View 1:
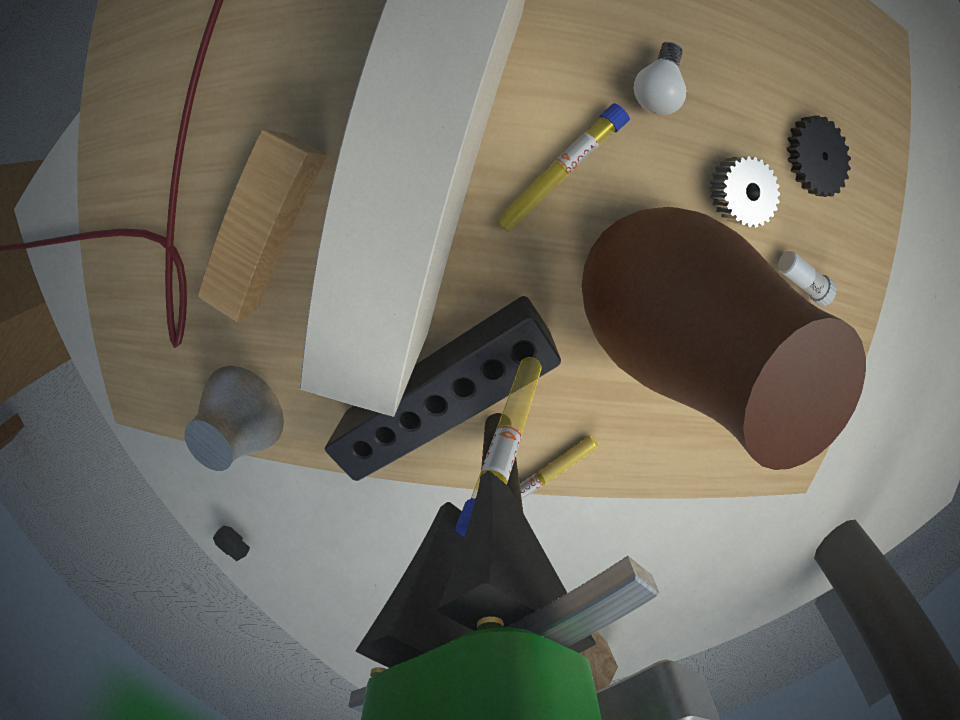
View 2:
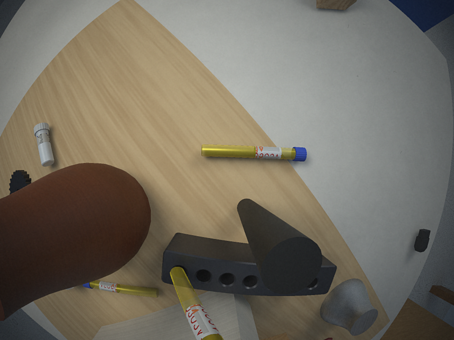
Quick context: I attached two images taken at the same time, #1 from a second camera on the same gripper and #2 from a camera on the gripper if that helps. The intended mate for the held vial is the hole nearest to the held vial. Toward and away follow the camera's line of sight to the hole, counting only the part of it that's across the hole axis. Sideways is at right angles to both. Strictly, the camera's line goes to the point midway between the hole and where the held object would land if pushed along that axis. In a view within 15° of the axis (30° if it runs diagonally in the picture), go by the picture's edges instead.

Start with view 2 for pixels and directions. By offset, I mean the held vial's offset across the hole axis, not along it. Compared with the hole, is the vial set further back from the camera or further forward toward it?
Further forward
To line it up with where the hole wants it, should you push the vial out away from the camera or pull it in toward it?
Push out
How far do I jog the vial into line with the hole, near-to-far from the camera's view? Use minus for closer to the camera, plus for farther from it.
+4.0 mm
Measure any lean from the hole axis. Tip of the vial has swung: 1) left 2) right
1
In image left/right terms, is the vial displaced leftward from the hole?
Yes
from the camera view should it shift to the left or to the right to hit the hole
to the right
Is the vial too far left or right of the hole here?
left
